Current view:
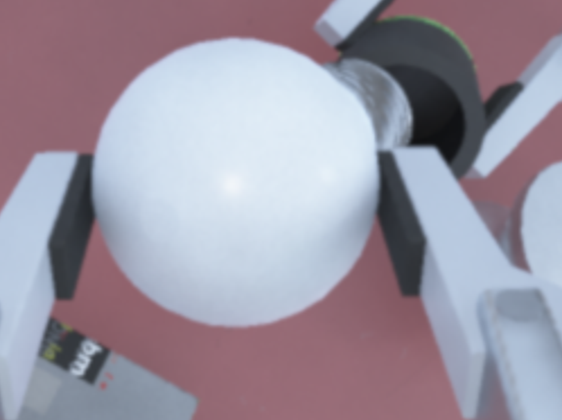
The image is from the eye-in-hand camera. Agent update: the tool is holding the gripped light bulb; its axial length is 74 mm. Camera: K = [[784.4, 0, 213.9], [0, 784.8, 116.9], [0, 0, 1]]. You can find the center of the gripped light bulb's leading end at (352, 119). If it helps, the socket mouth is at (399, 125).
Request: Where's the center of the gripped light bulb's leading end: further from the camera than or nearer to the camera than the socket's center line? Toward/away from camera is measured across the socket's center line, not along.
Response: Nearer

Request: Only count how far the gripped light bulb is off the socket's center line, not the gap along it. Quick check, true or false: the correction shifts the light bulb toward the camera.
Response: False

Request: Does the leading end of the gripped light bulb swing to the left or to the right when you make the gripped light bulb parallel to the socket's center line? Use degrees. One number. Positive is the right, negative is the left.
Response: -15

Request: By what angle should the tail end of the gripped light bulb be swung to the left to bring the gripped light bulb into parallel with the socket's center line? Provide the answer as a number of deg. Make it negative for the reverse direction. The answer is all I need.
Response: -15

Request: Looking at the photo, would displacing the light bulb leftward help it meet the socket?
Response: No

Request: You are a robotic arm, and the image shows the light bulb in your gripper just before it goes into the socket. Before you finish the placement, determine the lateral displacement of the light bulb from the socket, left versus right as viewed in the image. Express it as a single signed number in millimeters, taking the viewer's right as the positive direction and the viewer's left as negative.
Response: -9.7 mm

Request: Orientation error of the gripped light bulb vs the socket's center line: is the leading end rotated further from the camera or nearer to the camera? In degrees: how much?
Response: 6 degrees further

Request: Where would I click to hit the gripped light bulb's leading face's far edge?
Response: (342, 172)

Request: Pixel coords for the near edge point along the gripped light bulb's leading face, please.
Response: (363, 64)

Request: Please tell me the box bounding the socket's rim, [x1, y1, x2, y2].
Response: [336, 65, 465, 184]

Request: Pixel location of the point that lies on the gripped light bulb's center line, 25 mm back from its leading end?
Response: (306, 143)

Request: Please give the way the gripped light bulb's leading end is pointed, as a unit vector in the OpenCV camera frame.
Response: [0.48, -0.17, 0.86]

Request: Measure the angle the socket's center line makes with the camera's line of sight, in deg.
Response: 19

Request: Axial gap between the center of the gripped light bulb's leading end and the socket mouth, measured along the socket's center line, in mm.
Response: 3.5 mm

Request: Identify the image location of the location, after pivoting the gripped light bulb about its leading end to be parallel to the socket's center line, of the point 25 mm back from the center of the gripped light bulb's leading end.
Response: (340, 165)

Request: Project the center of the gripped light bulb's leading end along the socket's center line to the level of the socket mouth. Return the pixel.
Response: (353, 113)

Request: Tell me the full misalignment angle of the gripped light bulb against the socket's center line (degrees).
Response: 16
